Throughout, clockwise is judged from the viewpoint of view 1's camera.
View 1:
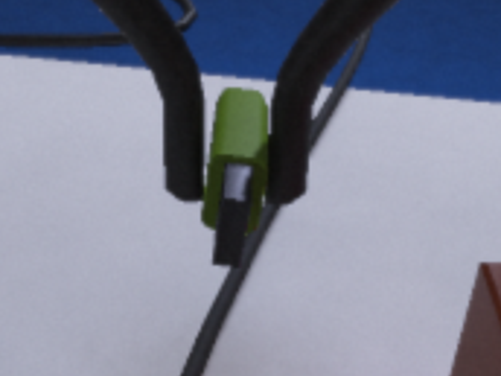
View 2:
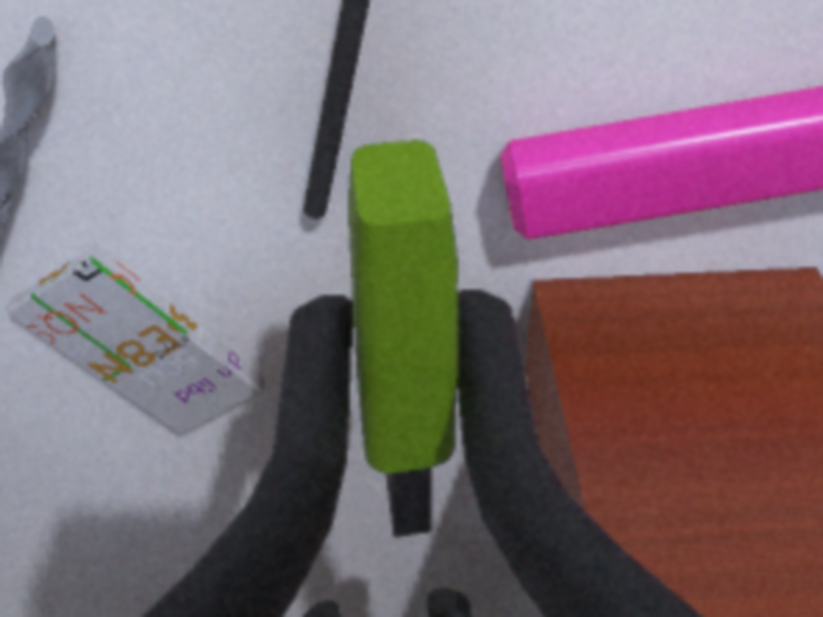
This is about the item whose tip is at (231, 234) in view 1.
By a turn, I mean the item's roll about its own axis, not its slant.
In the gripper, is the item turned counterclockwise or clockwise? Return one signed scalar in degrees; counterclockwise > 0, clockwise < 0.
-7
